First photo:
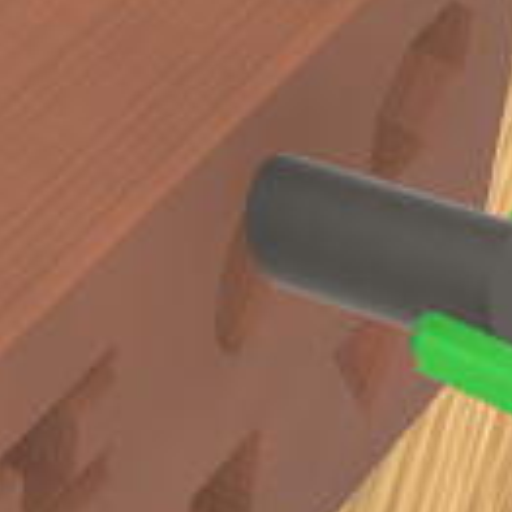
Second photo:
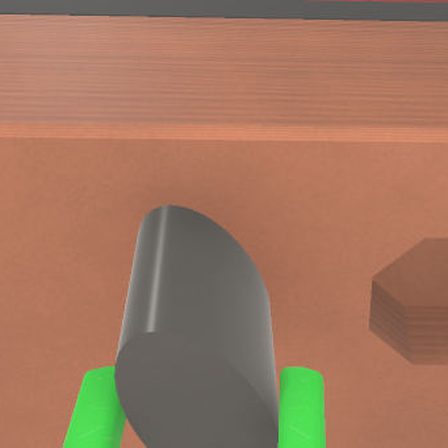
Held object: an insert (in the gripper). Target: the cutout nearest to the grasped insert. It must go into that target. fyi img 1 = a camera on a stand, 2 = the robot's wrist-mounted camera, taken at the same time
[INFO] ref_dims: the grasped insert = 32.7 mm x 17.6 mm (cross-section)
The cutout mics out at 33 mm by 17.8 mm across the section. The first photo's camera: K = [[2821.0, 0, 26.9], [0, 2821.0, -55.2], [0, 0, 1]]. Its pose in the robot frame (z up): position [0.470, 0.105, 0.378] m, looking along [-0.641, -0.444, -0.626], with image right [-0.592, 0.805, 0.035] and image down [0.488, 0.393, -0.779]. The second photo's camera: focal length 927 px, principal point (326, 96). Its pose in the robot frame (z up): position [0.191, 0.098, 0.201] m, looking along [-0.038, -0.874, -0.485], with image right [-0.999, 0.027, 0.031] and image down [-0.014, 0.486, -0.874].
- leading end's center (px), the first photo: (285, 221)
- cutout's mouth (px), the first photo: (250, 269)
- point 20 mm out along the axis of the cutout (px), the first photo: (368, 332)
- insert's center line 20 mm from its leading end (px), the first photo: (411, 260)
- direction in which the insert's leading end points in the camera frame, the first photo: [-0.84, -0.23, 0.49]
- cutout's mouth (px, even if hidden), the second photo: (181, 302)
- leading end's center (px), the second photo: (205, 278)
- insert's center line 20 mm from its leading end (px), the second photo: (203, 346)
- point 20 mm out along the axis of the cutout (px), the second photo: (168, 386)
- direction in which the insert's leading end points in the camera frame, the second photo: [-0.11, -0.34, 0.93]
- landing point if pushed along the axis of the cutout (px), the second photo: (206, 270)
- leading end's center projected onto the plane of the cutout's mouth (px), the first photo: (272, 214)
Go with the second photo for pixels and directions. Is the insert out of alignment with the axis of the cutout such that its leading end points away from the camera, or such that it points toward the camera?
away
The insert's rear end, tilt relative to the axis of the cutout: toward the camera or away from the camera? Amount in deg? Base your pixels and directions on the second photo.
toward, 9.6°
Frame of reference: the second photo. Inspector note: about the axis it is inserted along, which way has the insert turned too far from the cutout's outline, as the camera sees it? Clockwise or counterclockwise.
counterclockwise
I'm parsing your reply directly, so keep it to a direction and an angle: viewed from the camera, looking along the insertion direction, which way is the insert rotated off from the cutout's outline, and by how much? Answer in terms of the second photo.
counterclockwise 32.0°
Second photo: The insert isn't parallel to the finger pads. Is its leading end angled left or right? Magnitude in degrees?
left, 4.3°
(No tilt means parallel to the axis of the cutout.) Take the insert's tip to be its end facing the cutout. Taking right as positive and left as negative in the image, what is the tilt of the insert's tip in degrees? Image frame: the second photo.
-2.9°
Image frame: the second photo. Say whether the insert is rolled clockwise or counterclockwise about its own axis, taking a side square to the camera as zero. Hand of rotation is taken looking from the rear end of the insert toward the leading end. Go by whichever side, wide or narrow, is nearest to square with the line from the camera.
counterclockwise
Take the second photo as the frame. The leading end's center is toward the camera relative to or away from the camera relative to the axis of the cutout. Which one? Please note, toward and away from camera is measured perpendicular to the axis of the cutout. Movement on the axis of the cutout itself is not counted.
toward
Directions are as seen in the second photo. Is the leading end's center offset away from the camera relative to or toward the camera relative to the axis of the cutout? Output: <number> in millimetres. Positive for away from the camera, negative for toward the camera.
-8.1
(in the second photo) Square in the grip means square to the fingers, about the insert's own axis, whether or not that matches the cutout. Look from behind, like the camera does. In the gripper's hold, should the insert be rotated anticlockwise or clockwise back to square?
It should be rotated clockwise by 32.3 degrees.
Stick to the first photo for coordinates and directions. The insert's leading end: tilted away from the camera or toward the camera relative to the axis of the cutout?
away
